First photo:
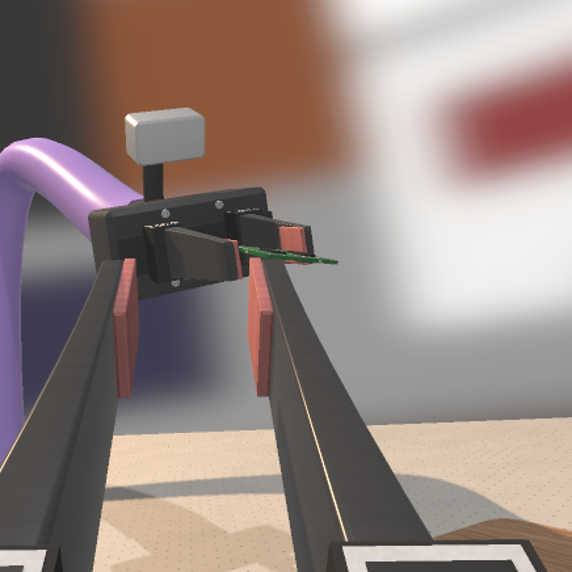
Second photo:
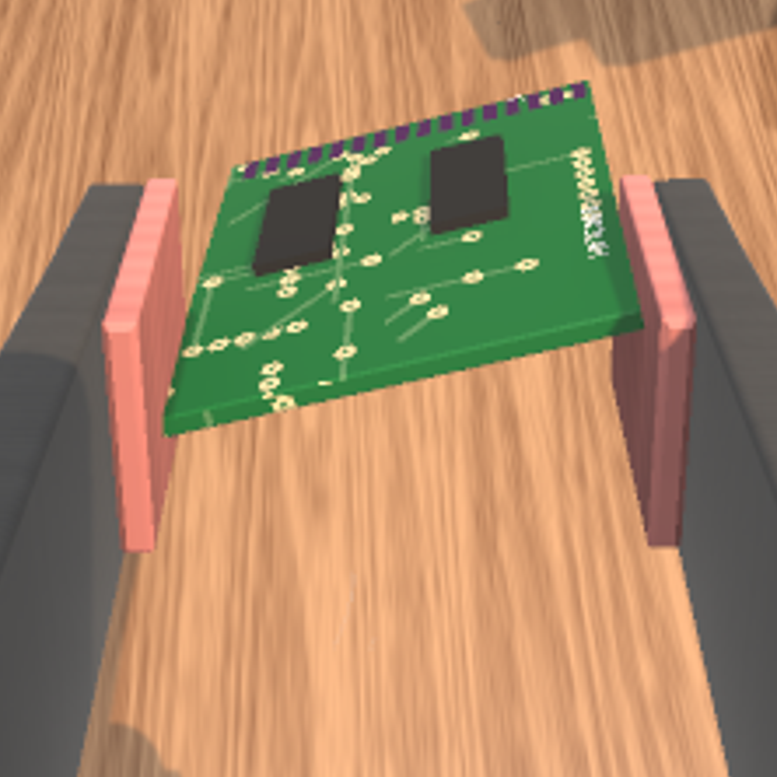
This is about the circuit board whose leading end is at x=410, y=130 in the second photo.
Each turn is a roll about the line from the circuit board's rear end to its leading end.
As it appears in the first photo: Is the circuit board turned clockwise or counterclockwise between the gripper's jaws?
clockwise

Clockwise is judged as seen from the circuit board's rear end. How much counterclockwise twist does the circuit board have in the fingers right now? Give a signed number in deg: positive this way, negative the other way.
15

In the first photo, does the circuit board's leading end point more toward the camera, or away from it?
toward

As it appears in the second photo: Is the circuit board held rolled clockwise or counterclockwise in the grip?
counterclockwise
